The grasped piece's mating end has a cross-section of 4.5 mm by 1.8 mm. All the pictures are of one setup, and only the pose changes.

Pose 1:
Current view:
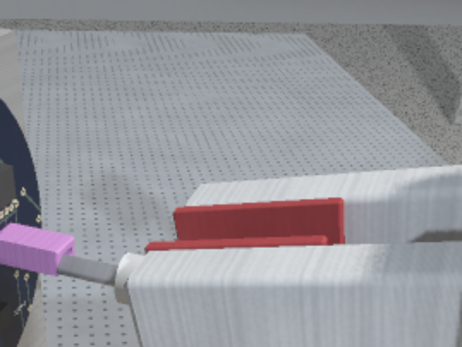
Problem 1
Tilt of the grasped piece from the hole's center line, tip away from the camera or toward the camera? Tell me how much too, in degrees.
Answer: 0.0°
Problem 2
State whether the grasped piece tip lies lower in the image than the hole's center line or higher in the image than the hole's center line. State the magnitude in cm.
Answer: lower, 0.17 cm
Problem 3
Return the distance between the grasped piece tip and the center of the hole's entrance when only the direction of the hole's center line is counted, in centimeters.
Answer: 0.02 cm

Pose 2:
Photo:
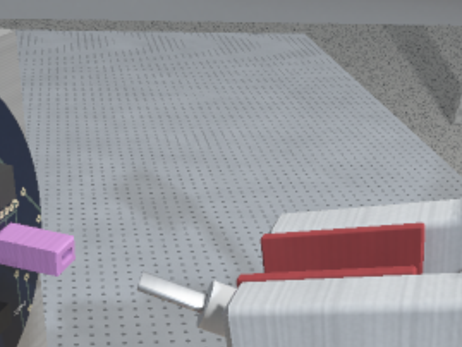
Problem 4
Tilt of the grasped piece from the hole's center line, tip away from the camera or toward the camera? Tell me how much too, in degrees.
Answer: toward, 21.4°
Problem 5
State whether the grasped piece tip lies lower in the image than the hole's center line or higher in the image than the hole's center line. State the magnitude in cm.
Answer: lower, 0.15 cm
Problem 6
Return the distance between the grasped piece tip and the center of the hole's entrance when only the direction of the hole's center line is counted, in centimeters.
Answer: 1.72 cm

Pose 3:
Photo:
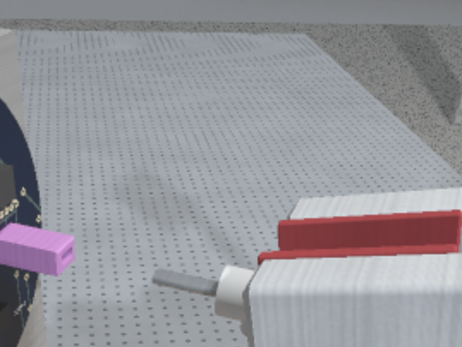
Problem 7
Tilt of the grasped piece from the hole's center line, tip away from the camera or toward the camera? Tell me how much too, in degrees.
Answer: 0.0°
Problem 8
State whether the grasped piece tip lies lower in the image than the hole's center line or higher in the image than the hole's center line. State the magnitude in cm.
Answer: 0.00 cm
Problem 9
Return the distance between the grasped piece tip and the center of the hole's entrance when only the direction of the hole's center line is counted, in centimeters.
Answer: 1.99 cm

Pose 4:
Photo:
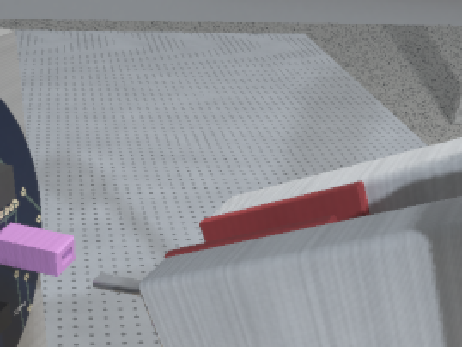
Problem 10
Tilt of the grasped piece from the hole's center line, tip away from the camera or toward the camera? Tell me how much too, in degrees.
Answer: away, 8.7°
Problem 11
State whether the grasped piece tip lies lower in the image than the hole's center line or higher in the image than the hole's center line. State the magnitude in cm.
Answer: lower, 0.33 cm
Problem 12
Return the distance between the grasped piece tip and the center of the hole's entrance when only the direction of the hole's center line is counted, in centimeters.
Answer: 0.69 cm

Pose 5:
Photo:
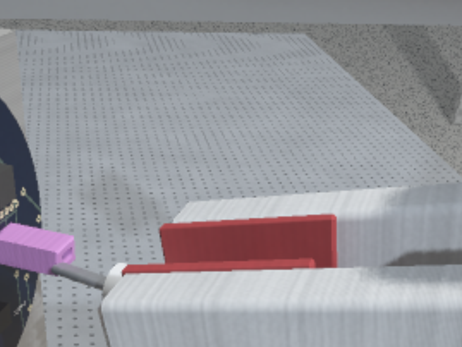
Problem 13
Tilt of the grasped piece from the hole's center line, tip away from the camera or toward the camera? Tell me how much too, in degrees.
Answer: away, 8.0°
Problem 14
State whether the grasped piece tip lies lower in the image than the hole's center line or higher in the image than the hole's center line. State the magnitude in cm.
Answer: lower, 0.25 cm
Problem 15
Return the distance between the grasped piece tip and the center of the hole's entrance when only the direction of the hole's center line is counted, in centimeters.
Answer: 0.05 cm

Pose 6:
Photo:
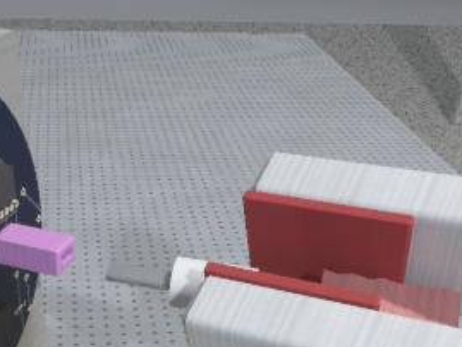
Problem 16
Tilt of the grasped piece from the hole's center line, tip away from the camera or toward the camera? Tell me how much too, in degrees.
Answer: toward, 6.1°
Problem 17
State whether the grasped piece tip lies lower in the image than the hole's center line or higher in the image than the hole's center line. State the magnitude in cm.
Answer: lower, 0.11 cm
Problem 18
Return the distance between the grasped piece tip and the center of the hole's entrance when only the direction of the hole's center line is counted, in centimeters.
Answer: 0.94 cm

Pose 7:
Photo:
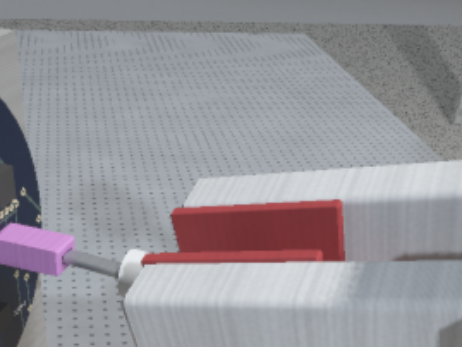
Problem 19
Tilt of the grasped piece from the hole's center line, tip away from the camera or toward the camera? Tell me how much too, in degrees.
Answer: away, 2.7°
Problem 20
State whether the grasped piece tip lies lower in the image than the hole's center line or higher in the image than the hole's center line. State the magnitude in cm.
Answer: higher, 0.01 cm
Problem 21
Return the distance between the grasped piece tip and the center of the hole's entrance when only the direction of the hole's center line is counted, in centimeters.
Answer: 0.03 cm

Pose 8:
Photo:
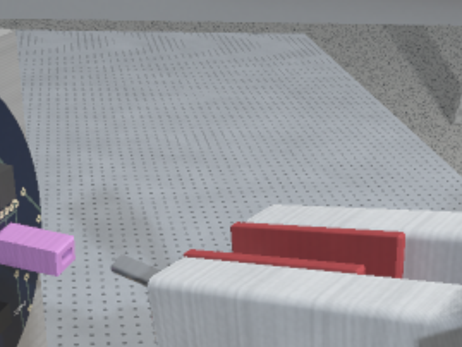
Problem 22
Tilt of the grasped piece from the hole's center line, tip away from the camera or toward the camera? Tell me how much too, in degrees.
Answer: away, 14.7°
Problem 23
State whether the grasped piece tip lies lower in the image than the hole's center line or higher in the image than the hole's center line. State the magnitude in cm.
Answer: higher, 0.08 cm
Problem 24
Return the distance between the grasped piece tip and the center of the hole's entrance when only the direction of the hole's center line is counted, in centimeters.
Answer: 1.17 cm
